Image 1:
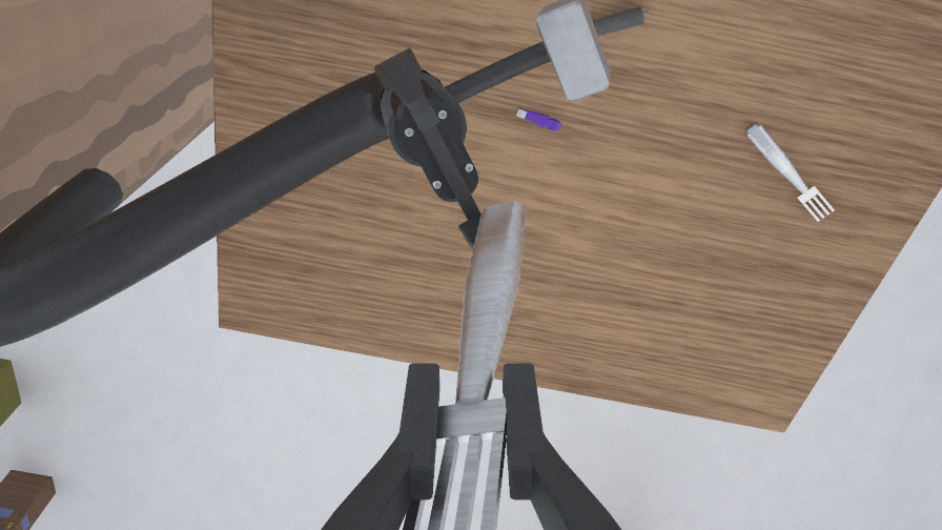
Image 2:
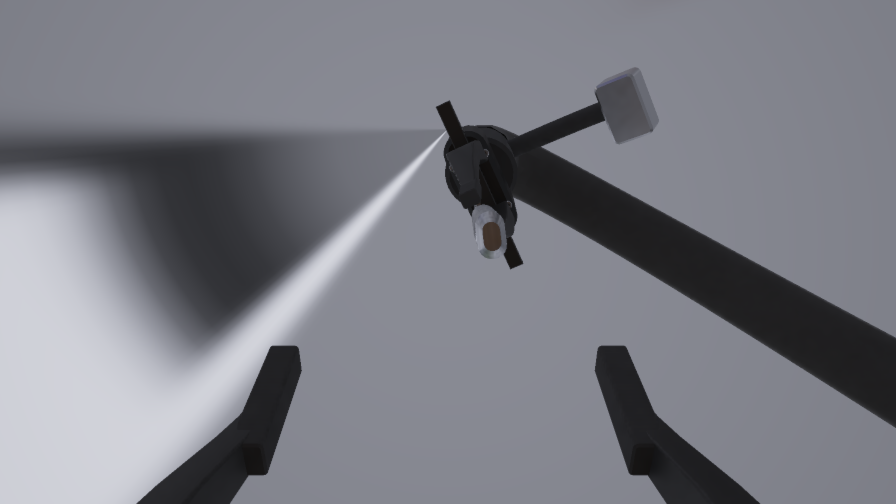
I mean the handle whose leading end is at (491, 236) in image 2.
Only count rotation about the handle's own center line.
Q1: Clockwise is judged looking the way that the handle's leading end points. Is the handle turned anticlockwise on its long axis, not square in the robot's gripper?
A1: Yes
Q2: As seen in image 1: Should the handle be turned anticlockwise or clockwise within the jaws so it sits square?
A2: Clockwise
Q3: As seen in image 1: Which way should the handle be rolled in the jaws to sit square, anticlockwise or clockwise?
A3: Clockwise
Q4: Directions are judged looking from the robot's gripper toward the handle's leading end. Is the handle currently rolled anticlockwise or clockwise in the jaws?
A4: Anticlockwise
